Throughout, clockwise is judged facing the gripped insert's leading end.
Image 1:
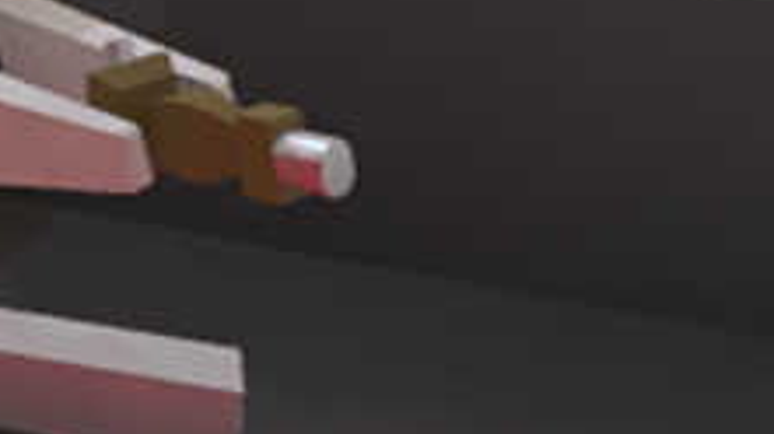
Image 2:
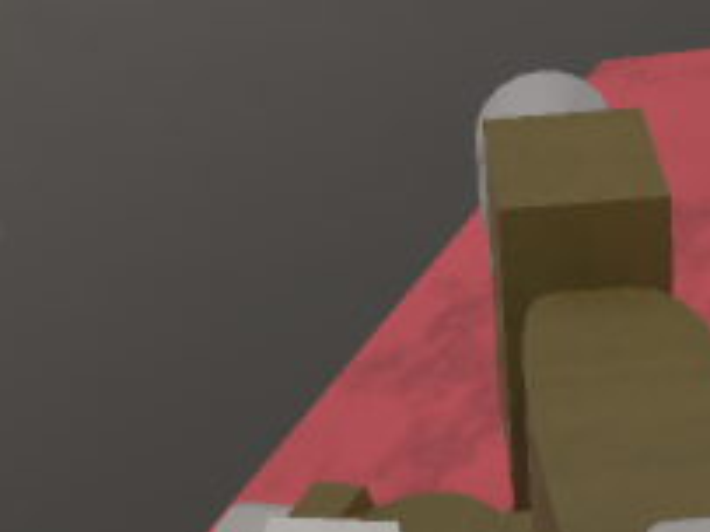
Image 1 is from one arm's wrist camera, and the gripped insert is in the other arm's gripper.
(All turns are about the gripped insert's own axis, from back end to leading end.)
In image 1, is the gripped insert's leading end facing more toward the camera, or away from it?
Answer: toward

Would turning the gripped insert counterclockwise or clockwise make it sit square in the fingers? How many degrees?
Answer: counterclockwise, 9 deg

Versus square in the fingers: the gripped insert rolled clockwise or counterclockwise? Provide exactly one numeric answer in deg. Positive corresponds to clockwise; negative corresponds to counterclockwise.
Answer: 9
